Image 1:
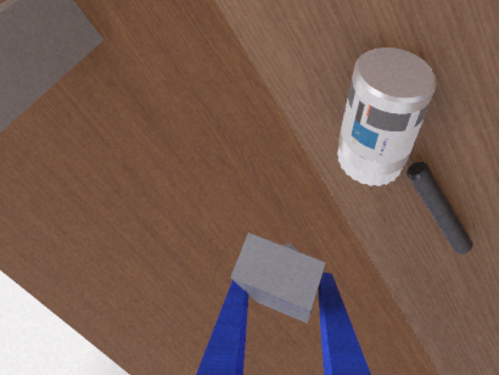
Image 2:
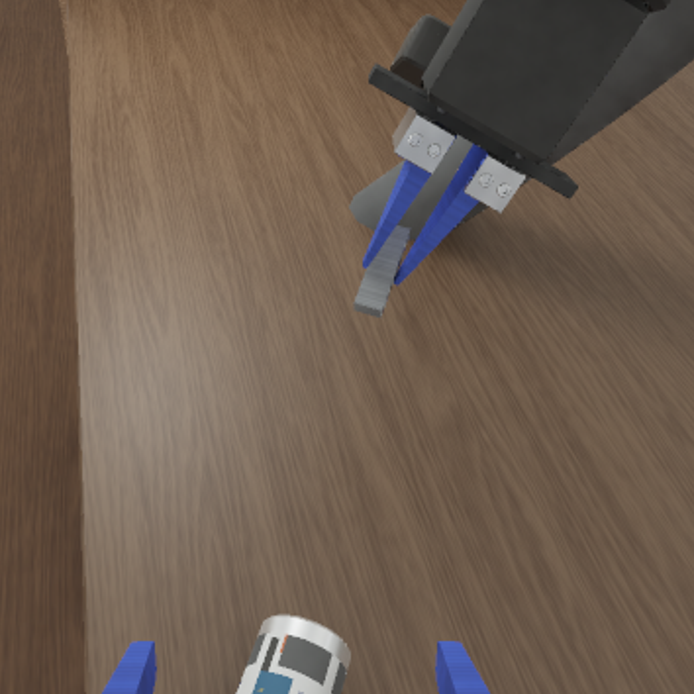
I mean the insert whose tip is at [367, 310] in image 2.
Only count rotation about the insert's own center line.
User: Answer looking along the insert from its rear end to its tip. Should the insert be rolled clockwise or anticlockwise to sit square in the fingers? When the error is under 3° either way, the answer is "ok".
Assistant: anticlockwise
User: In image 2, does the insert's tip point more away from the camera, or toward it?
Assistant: toward
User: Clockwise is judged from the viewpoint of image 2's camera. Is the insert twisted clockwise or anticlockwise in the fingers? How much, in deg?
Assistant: 21° anticlockwise
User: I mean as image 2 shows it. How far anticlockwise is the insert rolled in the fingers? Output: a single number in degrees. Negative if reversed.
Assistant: 21
